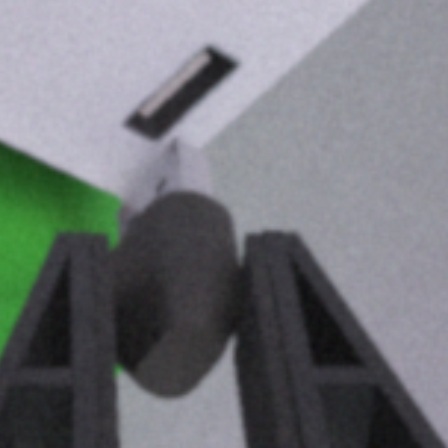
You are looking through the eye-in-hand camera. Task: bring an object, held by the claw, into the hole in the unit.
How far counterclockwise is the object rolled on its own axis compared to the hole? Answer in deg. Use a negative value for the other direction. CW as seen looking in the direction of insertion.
10
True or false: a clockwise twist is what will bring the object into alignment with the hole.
True
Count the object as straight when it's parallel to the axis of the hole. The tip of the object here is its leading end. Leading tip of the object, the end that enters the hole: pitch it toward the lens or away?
Toward the lens
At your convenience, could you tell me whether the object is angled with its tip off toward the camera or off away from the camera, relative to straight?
Away
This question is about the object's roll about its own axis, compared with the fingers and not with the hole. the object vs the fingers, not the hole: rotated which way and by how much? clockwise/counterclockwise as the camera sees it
clockwise, 32°
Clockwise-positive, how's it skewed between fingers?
+32°
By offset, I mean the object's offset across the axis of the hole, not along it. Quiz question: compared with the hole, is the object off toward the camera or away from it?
Away from it
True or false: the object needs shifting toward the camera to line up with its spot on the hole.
True
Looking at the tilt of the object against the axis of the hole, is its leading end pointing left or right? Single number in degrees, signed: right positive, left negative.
9
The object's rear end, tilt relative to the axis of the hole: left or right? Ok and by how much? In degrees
left, 9°
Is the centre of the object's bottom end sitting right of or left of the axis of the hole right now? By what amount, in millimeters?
left, 6 mm
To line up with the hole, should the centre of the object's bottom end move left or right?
right
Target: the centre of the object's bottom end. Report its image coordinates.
(161, 182)
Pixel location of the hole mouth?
(181, 94)
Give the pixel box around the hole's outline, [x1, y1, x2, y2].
[124, 44, 239, 140]
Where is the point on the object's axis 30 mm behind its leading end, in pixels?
(179, 357)
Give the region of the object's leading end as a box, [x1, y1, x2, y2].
[115, 134, 209, 228]
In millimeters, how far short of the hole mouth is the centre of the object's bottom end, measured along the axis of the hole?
3 mm
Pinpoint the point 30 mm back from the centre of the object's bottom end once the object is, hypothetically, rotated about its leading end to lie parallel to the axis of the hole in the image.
(247, 397)
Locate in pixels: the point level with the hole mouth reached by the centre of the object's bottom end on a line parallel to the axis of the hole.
(154, 164)
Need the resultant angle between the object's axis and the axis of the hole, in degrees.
19°
